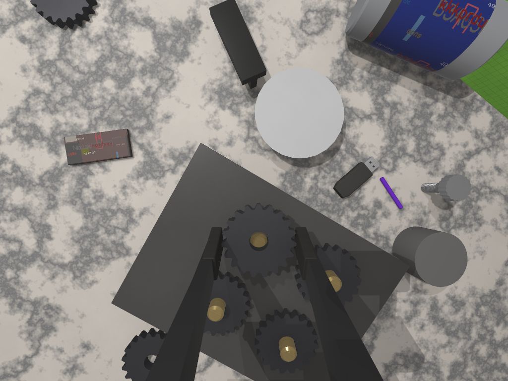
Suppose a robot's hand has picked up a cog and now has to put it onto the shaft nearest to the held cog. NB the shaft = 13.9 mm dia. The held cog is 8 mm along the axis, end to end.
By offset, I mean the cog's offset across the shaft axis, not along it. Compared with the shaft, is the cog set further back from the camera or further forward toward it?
Further forward
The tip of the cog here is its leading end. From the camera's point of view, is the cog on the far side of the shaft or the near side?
The near side
